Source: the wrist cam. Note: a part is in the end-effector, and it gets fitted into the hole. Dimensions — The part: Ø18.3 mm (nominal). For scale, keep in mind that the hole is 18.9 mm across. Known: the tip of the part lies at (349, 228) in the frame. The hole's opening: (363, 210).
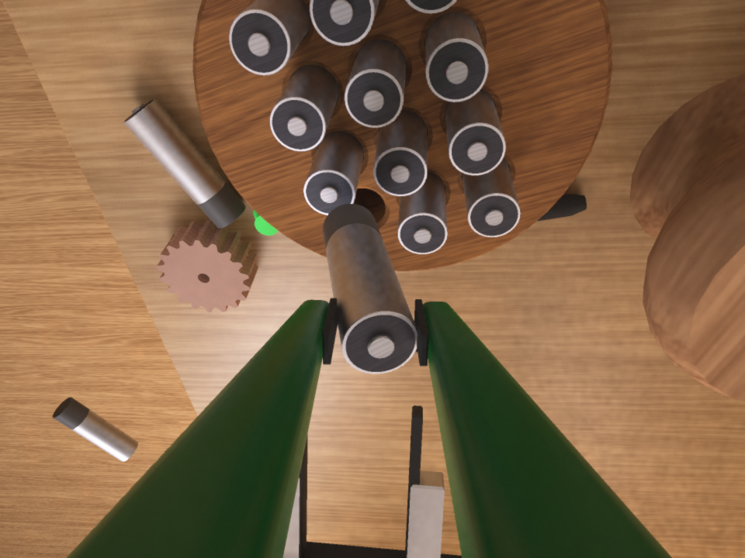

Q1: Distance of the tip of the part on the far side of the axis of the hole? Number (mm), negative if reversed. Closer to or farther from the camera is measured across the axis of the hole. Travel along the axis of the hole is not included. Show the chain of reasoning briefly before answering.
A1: Tip at (349, 228), hole at (363, 210)
Gap along the axis ≈ 41.6 mm
Pushed straight in, it lands at (360, 171)
Its miss has a component of 37.6 px closer to the camera
Scale that way ≈ 2.13 px/mm
Offset = 37.6 / 2.13 = 17.7 mm
=> -17.7
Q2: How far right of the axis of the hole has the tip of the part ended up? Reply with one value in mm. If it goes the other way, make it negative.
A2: -3.8
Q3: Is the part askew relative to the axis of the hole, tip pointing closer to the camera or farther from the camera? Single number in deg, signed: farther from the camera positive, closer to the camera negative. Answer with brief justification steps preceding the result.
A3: Tip at (349, 228)
50 mm back along its center line: (371, 309)
If it were straight, that would be at (329, 332)
The difference has a component of 25.3 px closer to the camera
At about 2.76 px/mm, that's 25.3 / 2.76 = 9.2 mm
Its rear end leans asin(9.2 / 50) = 11° that way, so its tip points farther from the camera
=> 11
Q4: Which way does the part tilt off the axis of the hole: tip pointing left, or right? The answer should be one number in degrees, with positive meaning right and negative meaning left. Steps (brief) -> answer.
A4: Tip at (349, 228)
50 mm back along its center line: (371, 309)
If it were straight, that would be at (329, 332)
The difference has a component of 37.1 px right
At about 3.83 px/mm, that's 37.1 / 3.83 = 9.7 mm
Its rear end leans asin(9.7 / 50) = 11° that way, so its tip points left
=> -11
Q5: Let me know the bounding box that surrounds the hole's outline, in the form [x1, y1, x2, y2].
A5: [341, 190, 385, 228]
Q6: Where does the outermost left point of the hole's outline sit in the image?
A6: (341, 206)
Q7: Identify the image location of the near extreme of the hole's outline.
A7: (366, 190)
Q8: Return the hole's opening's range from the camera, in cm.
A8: 22.2 cm
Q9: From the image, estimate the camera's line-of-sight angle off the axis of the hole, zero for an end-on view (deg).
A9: 32 degrees
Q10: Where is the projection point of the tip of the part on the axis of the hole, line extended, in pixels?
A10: (352, 270)
